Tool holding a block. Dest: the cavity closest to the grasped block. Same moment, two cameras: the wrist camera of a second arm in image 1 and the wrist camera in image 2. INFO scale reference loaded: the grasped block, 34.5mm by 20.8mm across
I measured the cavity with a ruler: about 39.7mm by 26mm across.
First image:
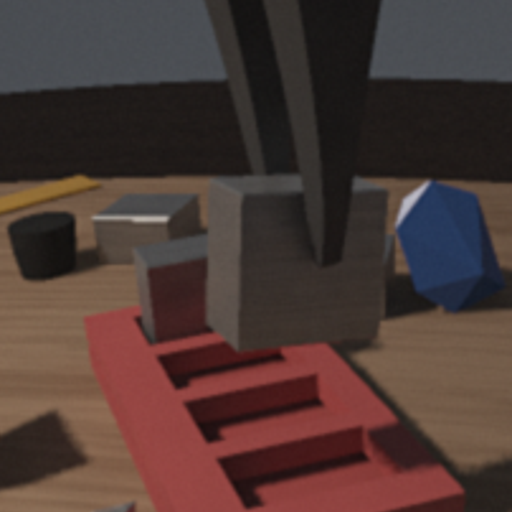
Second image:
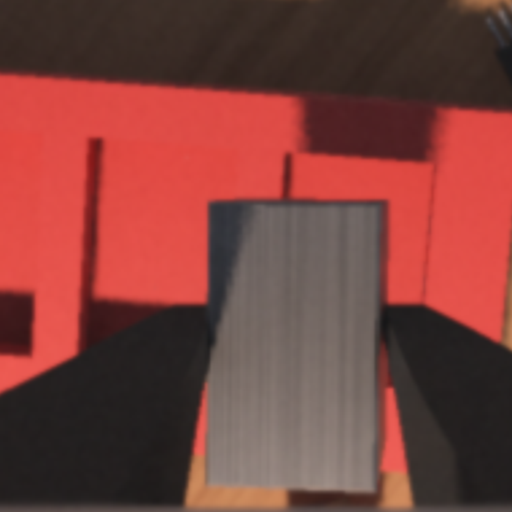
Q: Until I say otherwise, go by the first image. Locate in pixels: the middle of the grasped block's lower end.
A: (291, 331)

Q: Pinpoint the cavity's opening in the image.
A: (307, 465)

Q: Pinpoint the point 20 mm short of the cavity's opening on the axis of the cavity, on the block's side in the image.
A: (303, 391)

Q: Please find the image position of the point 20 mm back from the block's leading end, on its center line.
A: (295, 248)

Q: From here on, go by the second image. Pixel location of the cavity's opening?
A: (350, 272)

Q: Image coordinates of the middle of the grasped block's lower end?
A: (316, 316)

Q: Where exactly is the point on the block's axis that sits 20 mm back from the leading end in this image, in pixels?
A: (303, 331)

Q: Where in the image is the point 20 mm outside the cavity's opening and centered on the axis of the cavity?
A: (350, 297)

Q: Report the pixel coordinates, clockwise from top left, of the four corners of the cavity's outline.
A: (283, 152), (436, 164), (416, 390), (267, 377)

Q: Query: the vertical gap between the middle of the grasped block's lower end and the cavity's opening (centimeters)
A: 3.34

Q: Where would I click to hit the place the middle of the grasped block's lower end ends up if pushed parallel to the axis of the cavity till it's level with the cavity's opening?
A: (323, 272)

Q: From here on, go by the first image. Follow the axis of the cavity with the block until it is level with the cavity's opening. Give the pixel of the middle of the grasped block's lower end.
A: (300, 456)

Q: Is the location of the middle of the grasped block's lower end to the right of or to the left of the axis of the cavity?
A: Left

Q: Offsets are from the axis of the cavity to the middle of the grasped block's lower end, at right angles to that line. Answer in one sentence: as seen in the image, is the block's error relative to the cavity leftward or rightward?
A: Its error is leftward.

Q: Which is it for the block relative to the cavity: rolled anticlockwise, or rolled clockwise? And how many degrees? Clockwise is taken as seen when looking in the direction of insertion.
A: 4.1° anticlockwise

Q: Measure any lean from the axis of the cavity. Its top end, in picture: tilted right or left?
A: right

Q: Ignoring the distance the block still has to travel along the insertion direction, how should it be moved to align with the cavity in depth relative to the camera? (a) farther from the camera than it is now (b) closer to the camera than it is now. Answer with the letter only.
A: b

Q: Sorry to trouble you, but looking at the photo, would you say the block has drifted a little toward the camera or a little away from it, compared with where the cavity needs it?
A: away

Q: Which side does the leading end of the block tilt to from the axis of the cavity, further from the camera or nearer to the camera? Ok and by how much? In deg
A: 5.6° nearer

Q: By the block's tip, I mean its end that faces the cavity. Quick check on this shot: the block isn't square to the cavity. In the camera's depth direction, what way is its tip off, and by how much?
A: Toward the camera, 5.6°

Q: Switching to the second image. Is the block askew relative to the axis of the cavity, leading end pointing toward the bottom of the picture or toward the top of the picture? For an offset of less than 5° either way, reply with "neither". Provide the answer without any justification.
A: Down

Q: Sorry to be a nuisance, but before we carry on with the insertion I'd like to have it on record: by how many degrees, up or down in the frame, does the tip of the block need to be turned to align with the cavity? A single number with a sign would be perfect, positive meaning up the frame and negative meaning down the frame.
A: +7.3°
